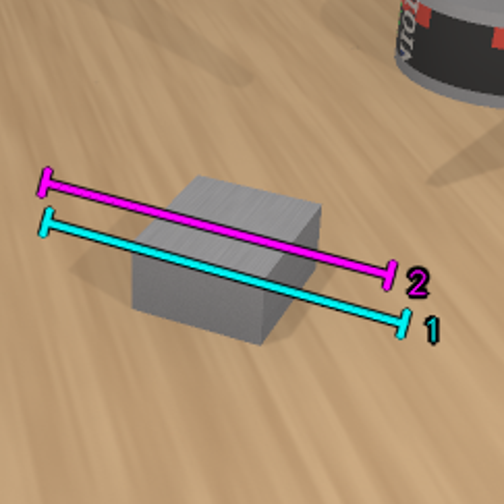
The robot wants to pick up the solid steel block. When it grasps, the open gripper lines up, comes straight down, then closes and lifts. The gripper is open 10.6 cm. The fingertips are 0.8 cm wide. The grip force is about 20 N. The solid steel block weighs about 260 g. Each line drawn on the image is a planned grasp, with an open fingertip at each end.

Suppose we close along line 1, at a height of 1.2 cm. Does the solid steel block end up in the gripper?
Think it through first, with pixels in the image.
Open fingertips: (46, 222) and (403, 323)
Way in: clear.
The fingers overlap it by 0.9 cm from their tips.
Width at the pads: 3.7 cm
Once gripped, the pads press on it head-on.
Weight: about 260 g
Center of mass: (227, 256), 1.0 cm horizontally from the middle of where it's gripped
The pads can hold that.
Answer: Yes
